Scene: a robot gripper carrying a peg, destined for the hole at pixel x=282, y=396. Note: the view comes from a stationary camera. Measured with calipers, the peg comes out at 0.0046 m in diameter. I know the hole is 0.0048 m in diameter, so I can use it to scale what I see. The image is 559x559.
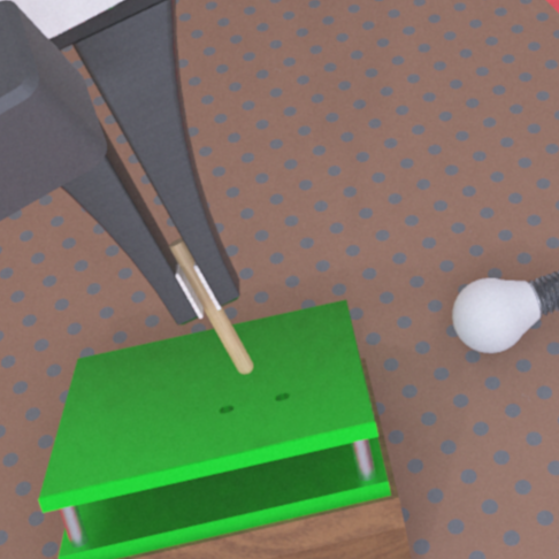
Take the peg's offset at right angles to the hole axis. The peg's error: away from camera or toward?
Toward the camera.
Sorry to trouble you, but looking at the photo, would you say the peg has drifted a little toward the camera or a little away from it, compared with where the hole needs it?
toward
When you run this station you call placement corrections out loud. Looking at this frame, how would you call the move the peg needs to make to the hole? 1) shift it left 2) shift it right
2
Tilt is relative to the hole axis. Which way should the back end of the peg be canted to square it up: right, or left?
It should be canted right.
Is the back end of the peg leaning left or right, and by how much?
Left, 13°
